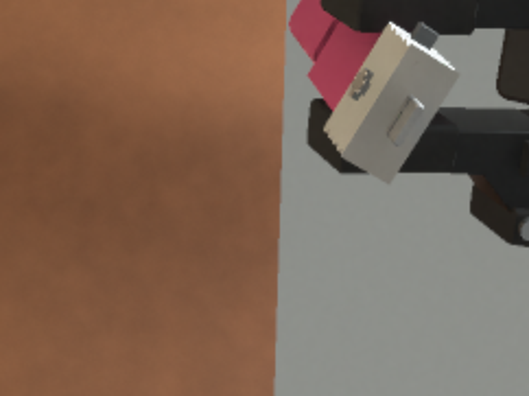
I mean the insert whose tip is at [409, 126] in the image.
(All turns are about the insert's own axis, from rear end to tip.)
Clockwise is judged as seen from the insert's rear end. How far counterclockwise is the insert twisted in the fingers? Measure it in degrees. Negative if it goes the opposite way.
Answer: 26
